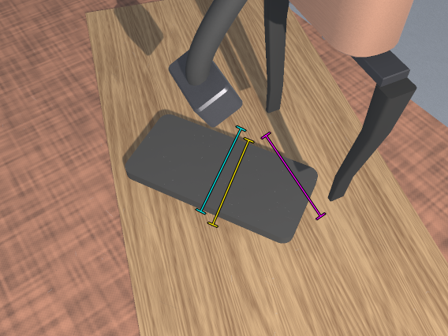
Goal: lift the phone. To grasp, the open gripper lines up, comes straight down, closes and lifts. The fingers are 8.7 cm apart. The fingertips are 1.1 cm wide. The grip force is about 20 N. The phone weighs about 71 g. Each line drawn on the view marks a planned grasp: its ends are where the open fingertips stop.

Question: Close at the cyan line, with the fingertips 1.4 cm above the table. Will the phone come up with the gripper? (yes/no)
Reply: no
